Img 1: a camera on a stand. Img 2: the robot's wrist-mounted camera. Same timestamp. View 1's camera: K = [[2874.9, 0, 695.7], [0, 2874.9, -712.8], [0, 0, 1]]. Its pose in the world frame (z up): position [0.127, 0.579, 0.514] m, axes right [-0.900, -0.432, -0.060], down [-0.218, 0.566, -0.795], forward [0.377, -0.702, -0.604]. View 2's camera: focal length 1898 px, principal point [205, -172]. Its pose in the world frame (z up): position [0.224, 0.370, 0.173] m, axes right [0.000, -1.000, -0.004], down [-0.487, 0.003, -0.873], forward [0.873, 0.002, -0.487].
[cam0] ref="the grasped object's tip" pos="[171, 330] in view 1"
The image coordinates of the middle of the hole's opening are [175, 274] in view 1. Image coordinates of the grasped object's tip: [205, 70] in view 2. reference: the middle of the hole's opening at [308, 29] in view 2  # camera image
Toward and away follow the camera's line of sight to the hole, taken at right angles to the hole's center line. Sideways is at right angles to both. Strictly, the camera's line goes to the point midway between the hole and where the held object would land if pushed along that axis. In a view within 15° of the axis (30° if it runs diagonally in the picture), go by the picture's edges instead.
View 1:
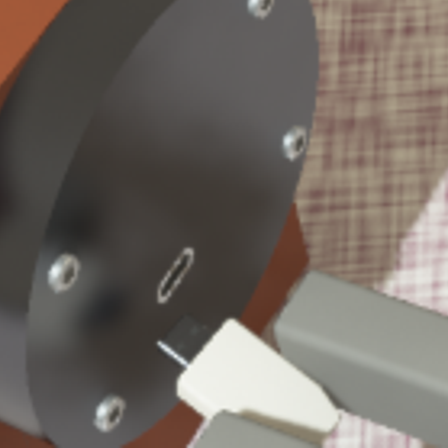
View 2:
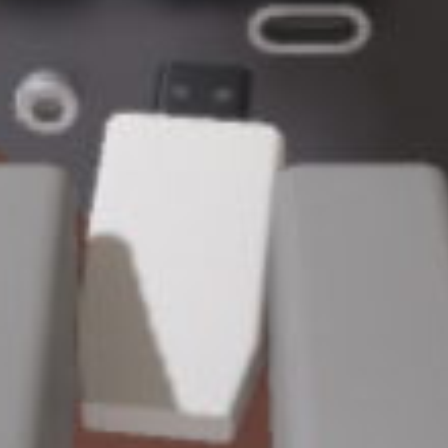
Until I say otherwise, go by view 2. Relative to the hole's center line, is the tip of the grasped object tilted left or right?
Right
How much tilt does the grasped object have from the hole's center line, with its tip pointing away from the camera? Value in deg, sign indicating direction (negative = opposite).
-17.3
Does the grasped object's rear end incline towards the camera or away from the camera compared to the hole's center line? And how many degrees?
Away, 17.3°
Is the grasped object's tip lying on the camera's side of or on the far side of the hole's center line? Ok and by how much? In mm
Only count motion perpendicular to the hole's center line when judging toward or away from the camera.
Far side, 0.1 mm
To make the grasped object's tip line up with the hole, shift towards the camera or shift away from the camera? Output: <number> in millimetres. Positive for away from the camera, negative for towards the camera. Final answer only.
-0.1
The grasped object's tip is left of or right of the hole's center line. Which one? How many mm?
Left, 9.2 mm
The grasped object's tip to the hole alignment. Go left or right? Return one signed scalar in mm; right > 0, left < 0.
9.2
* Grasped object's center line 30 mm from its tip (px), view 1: [307, 436]
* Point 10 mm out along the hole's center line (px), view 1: [222, 294]
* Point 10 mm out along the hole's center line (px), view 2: [314, 97]
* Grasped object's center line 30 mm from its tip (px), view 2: [161, 389]
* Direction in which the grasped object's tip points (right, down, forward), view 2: [0.11, -0.72, 0.68]
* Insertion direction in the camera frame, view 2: [0.00, -0.49, 0.87]
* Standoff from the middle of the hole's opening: 5.4 mm
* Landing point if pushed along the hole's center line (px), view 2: [205, 34]
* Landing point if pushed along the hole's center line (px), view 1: [146, 319]
